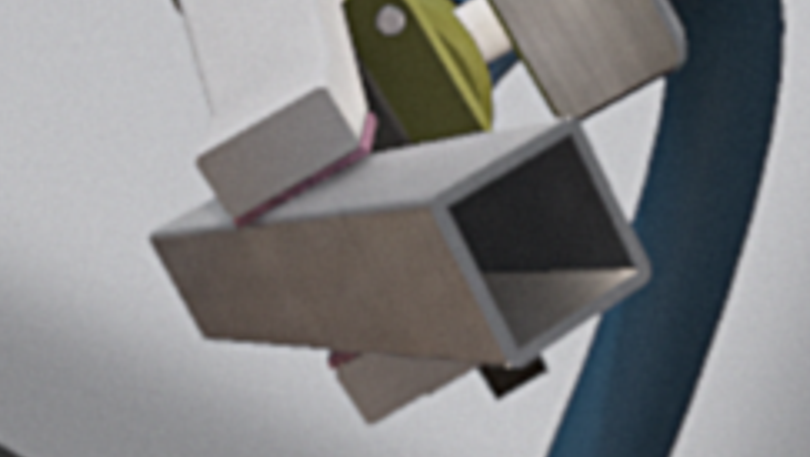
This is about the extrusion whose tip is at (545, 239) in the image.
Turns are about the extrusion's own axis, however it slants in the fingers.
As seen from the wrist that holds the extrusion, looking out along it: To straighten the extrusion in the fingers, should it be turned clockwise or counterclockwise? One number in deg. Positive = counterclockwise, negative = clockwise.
-5
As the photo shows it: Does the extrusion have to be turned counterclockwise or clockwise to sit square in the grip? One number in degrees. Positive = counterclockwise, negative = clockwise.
5
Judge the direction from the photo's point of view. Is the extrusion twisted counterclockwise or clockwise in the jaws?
clockwise
